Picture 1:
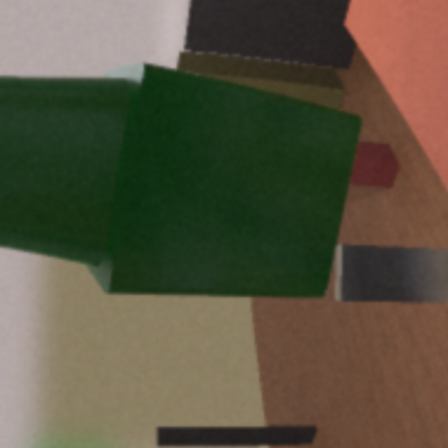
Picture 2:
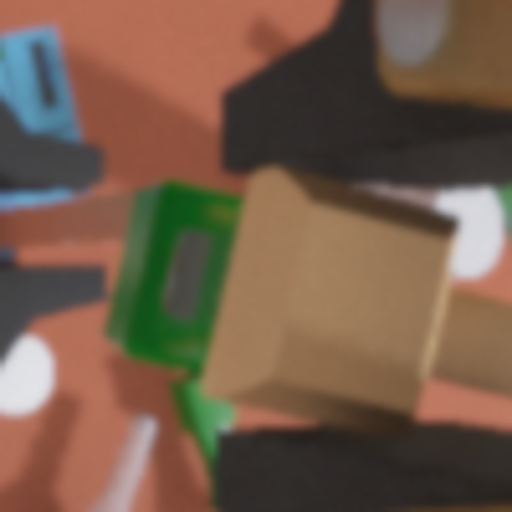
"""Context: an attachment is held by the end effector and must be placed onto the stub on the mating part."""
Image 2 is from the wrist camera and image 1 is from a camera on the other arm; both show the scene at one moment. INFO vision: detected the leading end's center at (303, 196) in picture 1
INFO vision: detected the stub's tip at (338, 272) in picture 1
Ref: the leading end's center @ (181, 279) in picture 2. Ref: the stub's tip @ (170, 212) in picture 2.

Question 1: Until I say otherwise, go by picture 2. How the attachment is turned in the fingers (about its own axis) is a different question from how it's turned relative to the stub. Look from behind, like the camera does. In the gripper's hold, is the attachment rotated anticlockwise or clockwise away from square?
It's rotated clockwise by 12 degrees.

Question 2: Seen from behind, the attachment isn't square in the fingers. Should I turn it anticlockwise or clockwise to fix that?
anticlockwise

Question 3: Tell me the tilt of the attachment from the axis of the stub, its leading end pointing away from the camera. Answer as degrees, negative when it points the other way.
26

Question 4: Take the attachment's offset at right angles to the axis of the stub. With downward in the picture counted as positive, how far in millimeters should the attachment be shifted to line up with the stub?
-7.0 mm

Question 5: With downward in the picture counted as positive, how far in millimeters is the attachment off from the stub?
+7.0 mm

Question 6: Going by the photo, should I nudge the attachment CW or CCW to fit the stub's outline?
Nudge it 15° CCW.

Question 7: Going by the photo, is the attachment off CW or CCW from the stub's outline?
It's off 15° CW.

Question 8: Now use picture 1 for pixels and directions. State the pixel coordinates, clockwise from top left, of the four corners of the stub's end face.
(336, 245), (342, 244), (340, 301), (334, 299)

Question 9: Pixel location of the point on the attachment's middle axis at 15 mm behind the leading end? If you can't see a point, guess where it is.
(150, 175)

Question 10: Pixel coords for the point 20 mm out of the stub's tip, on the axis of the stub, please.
(130, 267)

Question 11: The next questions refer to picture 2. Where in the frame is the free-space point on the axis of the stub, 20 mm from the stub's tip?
(291, 201)

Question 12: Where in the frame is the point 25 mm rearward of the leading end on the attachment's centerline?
(228, 286)

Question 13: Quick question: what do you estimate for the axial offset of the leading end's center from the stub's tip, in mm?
3.8

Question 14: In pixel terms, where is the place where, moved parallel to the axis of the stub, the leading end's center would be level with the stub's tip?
(160, 279)

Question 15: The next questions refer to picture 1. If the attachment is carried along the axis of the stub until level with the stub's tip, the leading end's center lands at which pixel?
(343, 198)

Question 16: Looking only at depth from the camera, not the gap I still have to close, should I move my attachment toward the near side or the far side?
Toward the far side.

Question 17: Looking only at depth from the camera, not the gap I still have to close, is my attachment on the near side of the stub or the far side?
It's on the near side.

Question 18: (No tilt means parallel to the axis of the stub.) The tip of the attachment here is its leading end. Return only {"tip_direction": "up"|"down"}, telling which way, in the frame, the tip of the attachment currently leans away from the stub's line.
{"tip_direction": "down"}
